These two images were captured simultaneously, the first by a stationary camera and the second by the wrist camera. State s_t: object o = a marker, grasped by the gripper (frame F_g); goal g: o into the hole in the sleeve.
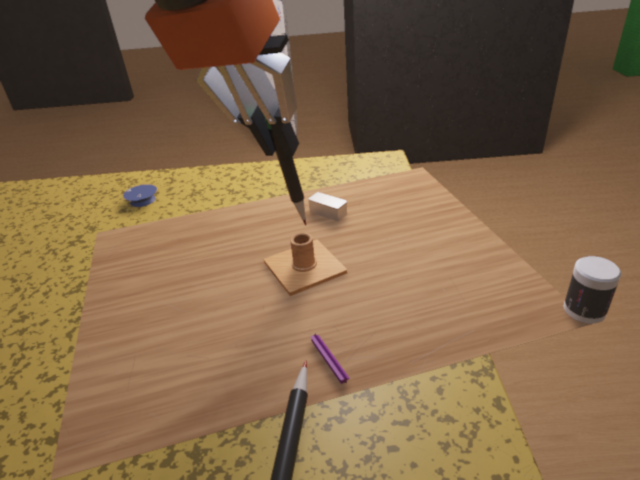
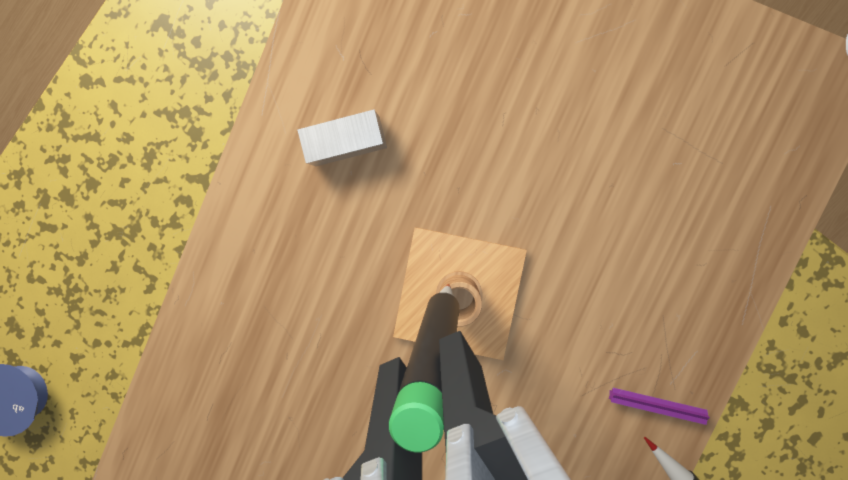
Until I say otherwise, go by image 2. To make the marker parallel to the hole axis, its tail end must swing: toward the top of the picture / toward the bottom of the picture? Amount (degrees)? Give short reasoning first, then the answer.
Leading end at (448, 285)
50 mm back along its center line: (441, 317)
If it were straight, that would be at (447, 301)
The difference has a component of 16.5 px toward the bottom of the picture
At about 2.15 px/mm, that's 16.5 / 2.15 = 7.7 mm
Its tail end leans asin(7.7 / 50) = 9° that way, so its leading end points toward the top of the picture
Answer: up, 9 degrees

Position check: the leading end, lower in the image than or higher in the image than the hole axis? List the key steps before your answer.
Leading end at (448, 285), hole at (459, 304)
Gap along the axis ≈ 9.5 mm
Pushed straight in, it lands at (448, 282)
Its miss has a component of 21.3 px toward the top of the picture
Scale that way ≈ 1.71 px/mm
Offset = 21.3 / 1.71 = 12.5 mm
Answer: higher

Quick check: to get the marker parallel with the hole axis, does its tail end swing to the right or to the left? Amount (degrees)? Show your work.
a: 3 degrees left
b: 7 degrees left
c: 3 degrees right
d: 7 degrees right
Leading end at (448, 285)
50 mm back along its center line: (441, 317)
If it were straight, that would be at (447, 301)
The difference has a component of 5.9 px to the left
At about 2.17 px/mm, that's 5.9 / 2.17 = 2.7 mm
Its tail end leans asin(2.7 / 50) = 3° that way, so its leading end points to the right
Answer: c
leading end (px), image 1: (305, 225)
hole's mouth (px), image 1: (301, 238)
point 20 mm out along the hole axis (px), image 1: (299, 223)
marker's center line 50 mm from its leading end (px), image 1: (294, 189)
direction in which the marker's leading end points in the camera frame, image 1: [0.22, 0.77, 0.60]
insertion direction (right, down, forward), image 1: [0.07, 0.82, 0.57]
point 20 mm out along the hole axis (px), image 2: (459, 311)
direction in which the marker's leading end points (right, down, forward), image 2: [0.12, -0.21, 0.97]
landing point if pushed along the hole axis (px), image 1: (306, 232)

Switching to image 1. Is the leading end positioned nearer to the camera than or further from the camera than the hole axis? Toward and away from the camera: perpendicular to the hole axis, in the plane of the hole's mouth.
further

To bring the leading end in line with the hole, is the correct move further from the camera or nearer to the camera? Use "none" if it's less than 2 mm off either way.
nearer
